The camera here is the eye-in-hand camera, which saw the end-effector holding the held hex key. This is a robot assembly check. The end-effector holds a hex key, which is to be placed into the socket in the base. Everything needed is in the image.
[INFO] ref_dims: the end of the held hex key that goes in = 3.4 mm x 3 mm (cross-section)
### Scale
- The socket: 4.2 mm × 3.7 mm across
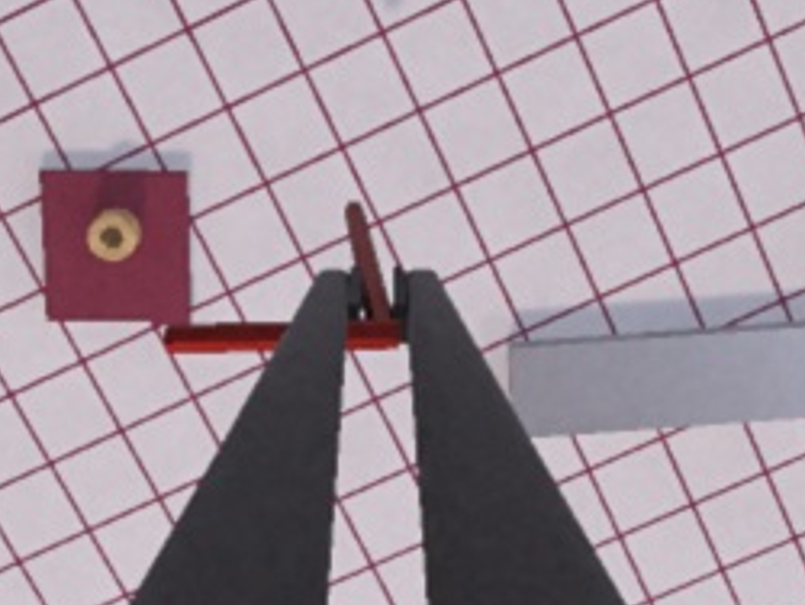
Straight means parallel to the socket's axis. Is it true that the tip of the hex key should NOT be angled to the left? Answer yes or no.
yes

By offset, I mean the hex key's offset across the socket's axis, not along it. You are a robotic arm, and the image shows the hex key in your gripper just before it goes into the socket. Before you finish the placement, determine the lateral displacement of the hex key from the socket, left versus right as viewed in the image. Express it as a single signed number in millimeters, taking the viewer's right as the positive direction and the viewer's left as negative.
+41.5 mm

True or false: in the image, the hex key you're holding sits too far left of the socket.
False

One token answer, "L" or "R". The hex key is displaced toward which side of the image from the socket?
R

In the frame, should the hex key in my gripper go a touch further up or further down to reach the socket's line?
down
